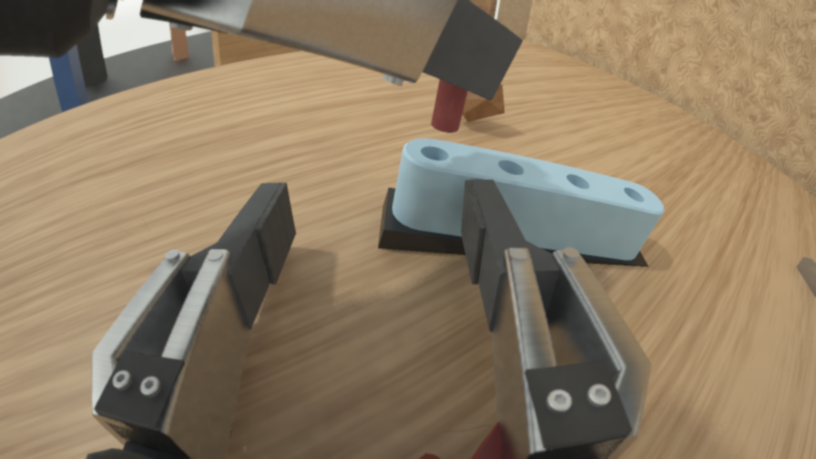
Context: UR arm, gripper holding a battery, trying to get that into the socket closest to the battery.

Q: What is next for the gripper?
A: Move the battery 1.3 mm left and 1.3 mm farther from the camera. Then slide it straight in.
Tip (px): [444, 126]
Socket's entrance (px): [434, 153]
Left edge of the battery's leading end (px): [431, 124]
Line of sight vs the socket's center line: 63 degrees
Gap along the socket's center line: 12.3 mm
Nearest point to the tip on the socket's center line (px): [441, 124]
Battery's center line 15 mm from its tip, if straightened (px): [453, 89]
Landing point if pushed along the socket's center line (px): [437, 155]
